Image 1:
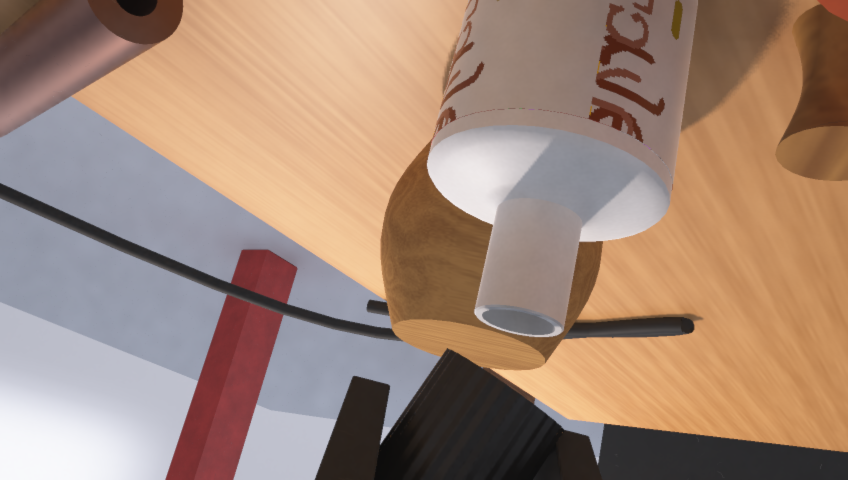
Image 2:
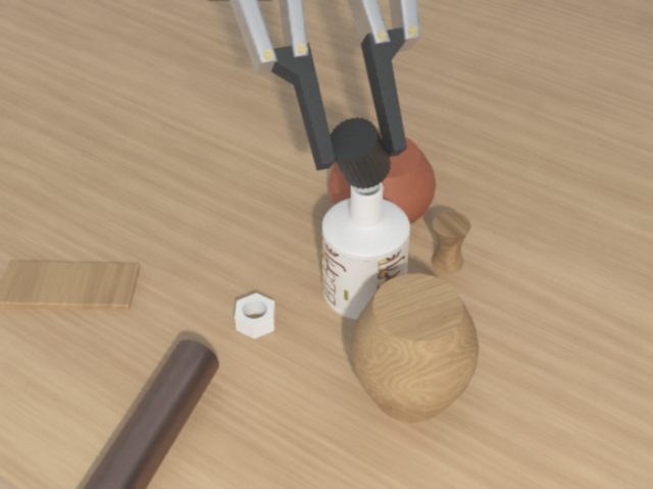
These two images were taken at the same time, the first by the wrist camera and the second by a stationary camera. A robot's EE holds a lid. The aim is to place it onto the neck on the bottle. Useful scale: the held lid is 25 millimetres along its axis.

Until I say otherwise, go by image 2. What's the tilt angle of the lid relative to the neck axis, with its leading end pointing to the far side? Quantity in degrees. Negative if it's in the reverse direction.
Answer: +18
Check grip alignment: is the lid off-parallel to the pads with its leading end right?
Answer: yes
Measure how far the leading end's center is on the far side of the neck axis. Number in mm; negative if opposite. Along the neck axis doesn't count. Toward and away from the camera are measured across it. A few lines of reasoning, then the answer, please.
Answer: Image 2: leading end at (367, 167), neck at (366, 186)
Image 1: leading end at (504, 389), neck at (518, 322)
Let g be the gap along the axis, d the offset away from image 2's camera, and s the offset to the right in image 2
s ≈ -0.1 mm
In image 2 it looks 8.8 mm out along the axis: 0.76 g + 0.65 d = 8.8
In image 1 it looks 11.1 mm out along the axis: 0.96 g - 0.25 d + 0.14 s = 11.1
Solving: g = 11.6 mm, d = 0.0 mm
=> 0.0
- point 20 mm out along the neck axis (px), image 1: (494, 440)
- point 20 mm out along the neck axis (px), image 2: (367, 153)
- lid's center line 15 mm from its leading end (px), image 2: (358, 150)
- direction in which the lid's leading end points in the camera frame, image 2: [0.30, 0.46, 0.84]
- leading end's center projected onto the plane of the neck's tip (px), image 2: (366, 186)
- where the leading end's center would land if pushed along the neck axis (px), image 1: (517, 322)
